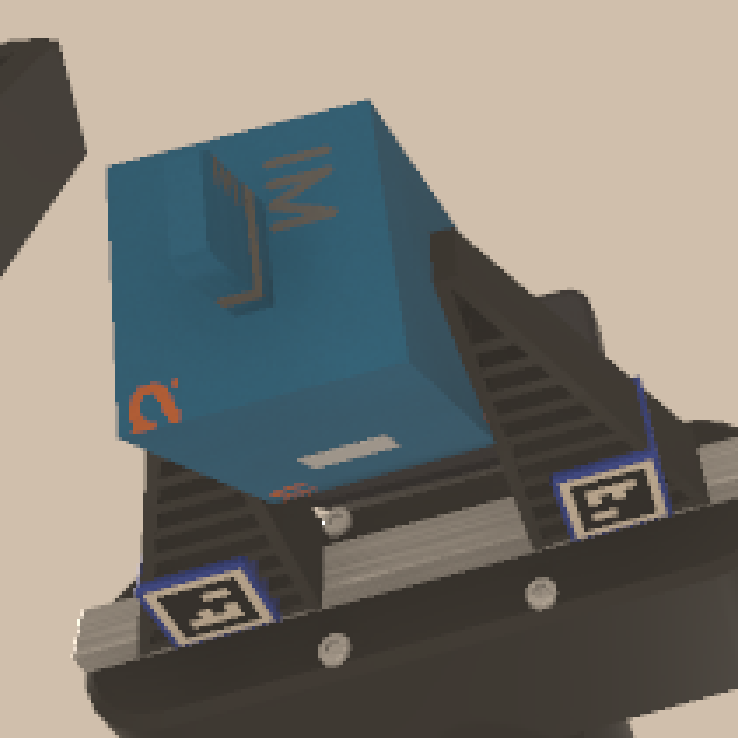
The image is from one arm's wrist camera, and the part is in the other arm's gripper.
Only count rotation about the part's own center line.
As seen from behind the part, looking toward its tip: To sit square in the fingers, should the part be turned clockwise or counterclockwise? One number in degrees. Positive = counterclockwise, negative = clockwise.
0
